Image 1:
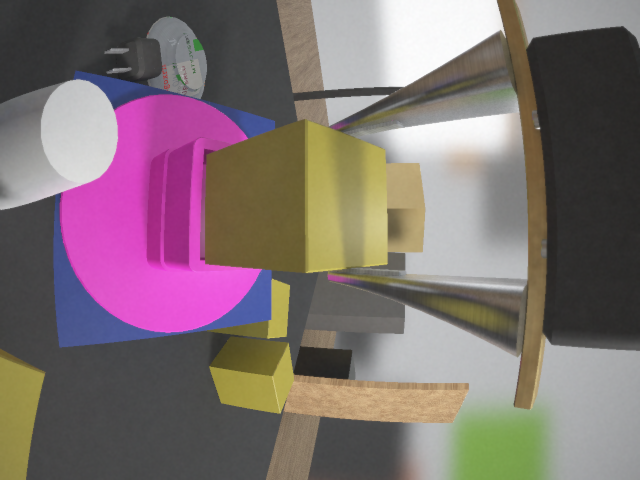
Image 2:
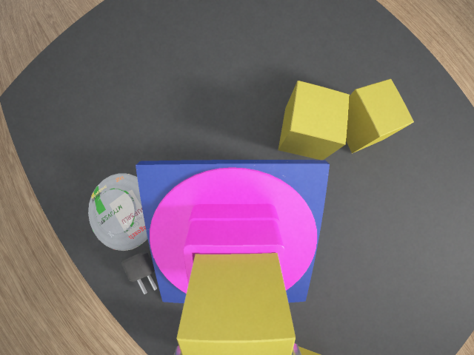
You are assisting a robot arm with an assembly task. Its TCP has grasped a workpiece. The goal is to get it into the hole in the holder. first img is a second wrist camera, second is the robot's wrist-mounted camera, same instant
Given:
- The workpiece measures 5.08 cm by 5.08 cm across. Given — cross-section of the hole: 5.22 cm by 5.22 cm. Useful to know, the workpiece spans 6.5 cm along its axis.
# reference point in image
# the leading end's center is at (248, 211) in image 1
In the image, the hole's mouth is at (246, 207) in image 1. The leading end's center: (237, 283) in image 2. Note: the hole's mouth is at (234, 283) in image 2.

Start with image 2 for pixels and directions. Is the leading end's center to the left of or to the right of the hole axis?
Right
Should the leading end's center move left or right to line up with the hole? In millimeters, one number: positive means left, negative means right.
2.0
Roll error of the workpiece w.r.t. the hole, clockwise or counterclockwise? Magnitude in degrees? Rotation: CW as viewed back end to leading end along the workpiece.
Counterclockwise, 1°
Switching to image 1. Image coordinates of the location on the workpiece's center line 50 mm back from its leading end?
(323, 203)
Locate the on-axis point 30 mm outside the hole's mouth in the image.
(286, 202)
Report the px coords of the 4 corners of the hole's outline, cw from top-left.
(204, 148), (285, 165), (284, 258), (199, 260)
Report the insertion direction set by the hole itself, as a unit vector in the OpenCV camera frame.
[-0.74, 0.00, 0.67]
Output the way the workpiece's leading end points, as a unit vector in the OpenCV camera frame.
[-0.75, 0.01, 0.66]
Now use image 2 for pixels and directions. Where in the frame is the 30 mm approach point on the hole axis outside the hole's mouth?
(234, 317)
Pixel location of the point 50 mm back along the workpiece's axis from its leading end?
(237, 344)
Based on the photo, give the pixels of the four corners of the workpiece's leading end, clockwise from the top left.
(196, 254), (276, 253), (271, 305), (204, 306)
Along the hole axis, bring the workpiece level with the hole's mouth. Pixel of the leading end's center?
(237, 282)
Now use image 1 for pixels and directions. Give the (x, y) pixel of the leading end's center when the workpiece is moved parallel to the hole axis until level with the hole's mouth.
(247, 211)
